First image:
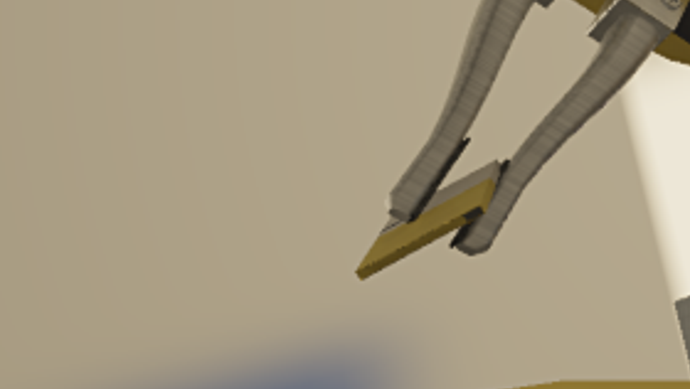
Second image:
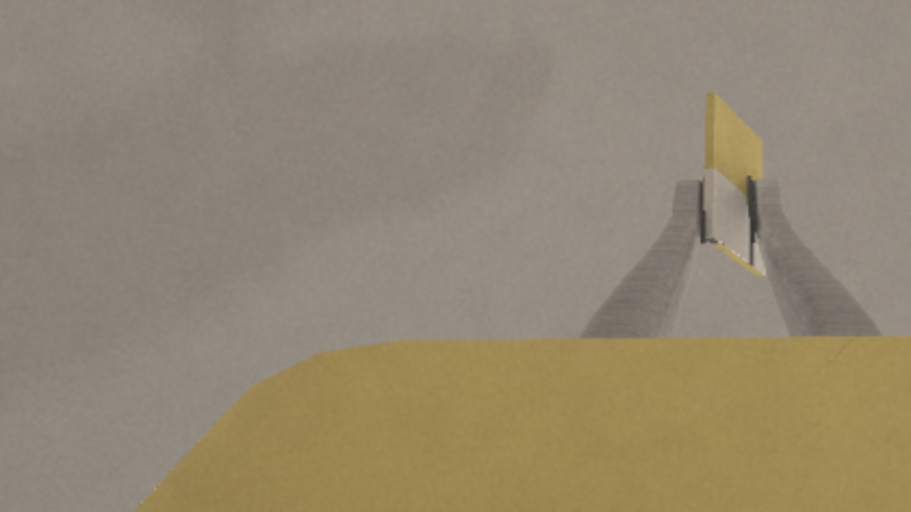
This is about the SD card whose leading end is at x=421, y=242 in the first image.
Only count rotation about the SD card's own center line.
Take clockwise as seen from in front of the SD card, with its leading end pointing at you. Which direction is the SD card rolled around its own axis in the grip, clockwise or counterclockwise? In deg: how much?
27° clockwise
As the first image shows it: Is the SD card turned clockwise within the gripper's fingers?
Yes
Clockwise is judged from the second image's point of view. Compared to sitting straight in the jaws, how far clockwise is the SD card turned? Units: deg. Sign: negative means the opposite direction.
-27
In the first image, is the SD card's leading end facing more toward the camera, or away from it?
Toward
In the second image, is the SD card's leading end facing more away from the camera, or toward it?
Away
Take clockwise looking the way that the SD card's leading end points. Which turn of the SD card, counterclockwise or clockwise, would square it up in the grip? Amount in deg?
27° clockwise
